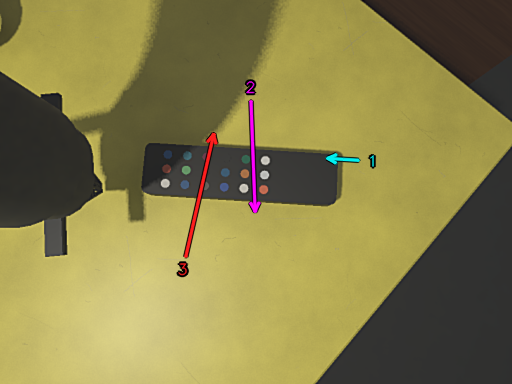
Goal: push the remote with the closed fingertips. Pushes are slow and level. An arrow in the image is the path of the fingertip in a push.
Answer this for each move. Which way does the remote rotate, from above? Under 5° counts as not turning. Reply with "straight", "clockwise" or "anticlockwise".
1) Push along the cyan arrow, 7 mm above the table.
straight
